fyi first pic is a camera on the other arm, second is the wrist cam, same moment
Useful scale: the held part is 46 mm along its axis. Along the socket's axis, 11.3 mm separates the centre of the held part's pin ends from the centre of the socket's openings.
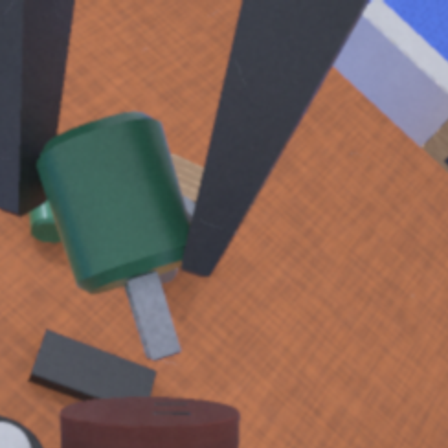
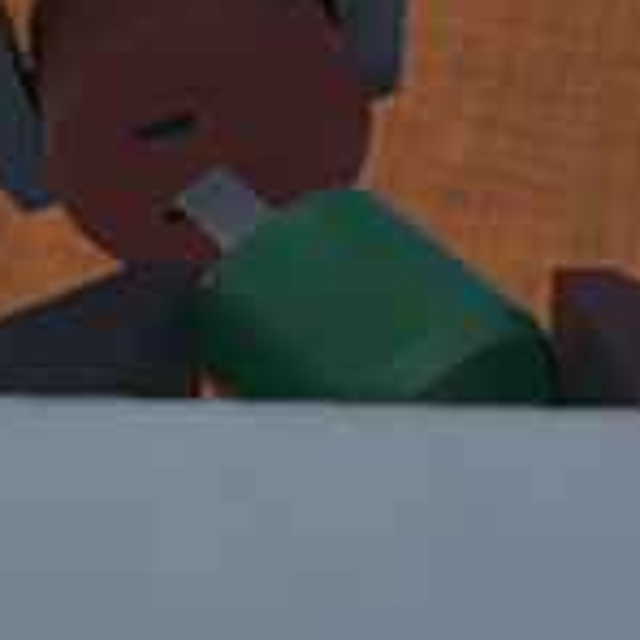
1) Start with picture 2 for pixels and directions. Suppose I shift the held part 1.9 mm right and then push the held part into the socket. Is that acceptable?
No. That move goes the wrong way. Tilt the held part's rear end 18 deg left, pivoting on its tip. Turn it 6 deg clockwise, as seen from its rear end. Move the held part 1.9 mm left. Then push it straight in.

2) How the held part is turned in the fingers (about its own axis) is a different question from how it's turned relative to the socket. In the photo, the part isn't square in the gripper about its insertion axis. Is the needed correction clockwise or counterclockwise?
Clockwise

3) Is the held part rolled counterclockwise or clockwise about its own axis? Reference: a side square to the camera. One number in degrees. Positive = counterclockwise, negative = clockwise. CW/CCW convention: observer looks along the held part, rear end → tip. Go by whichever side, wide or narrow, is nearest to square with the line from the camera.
-16
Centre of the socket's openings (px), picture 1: (171, 408)
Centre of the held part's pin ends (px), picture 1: (163, 356)
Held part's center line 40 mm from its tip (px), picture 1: (105, 168)
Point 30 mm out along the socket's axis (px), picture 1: (173, 267)
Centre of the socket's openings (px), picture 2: (181, 171)
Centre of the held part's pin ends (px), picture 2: (216, 223)
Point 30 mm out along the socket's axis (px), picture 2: (235, 328)
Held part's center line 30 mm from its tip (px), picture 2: (365, 362)
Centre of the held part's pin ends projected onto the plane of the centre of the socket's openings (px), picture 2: (197, 169)
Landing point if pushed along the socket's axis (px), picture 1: (162, 407)

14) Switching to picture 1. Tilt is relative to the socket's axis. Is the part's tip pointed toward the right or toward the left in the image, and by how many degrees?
Toward the right, 18°

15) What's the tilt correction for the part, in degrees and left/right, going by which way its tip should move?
18° left
